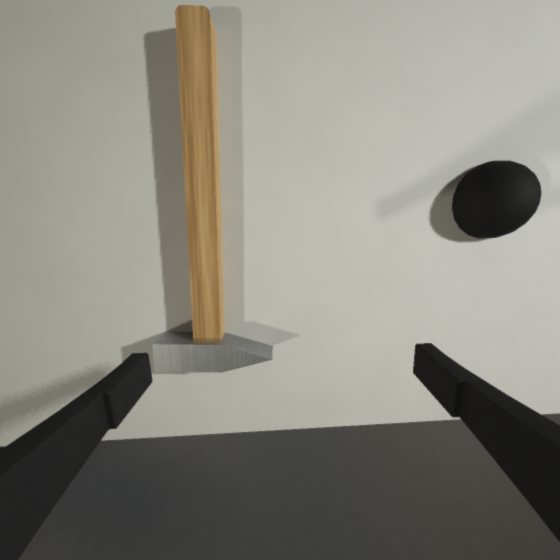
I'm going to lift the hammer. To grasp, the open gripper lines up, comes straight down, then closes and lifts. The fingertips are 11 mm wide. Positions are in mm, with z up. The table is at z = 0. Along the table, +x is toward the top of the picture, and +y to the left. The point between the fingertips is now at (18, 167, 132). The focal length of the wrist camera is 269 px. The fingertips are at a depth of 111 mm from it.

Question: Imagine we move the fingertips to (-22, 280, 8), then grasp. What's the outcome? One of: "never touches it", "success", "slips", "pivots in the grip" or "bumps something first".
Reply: bumps something first

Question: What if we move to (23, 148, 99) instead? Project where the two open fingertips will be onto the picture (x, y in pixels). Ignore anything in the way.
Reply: (214, 325) and (419, 318)

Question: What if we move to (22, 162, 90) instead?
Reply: (193, 321) and (385, 314)
